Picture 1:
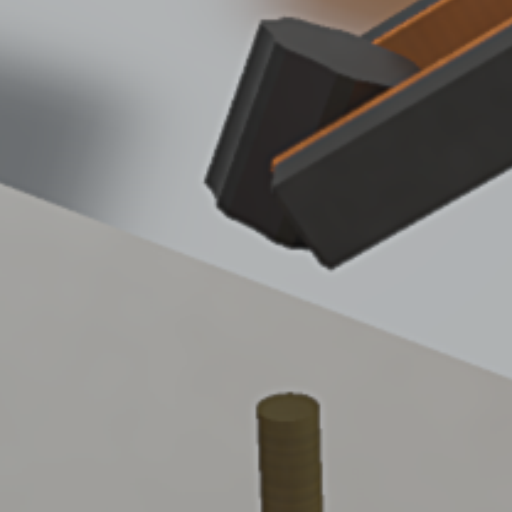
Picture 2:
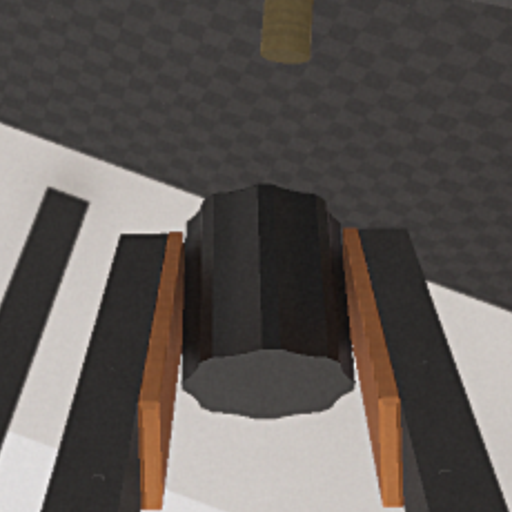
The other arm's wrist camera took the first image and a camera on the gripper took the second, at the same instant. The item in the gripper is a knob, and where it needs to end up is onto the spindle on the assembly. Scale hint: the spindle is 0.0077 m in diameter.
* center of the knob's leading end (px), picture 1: (288, 211)
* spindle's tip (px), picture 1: (287, 406)
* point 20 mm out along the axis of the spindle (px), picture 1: (281, 247)
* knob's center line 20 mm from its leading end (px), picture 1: (346, 58)
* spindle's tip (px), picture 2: (285, 56)
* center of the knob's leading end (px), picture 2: (262, 223)
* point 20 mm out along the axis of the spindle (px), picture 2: (275, 196)
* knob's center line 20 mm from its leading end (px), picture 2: (267, 379)
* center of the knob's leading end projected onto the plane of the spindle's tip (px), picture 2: (275, 53)
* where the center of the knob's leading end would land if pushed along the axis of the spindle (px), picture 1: (296, 400)
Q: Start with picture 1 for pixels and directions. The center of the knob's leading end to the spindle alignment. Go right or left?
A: left
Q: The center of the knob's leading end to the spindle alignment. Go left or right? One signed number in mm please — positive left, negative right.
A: 1
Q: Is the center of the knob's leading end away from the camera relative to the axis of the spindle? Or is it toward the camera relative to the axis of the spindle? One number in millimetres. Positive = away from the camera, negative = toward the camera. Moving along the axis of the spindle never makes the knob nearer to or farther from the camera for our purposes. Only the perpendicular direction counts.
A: 1
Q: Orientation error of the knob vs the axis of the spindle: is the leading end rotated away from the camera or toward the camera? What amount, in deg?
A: away, 8 deg
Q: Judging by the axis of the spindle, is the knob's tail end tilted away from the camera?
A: no
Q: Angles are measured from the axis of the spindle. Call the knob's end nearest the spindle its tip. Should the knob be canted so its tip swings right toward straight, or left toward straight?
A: Right
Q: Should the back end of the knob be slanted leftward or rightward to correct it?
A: It should be slanted leftward.
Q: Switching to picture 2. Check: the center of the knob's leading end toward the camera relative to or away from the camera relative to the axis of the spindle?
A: toward
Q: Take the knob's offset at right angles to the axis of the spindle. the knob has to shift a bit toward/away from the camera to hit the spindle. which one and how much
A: away, 1 mm
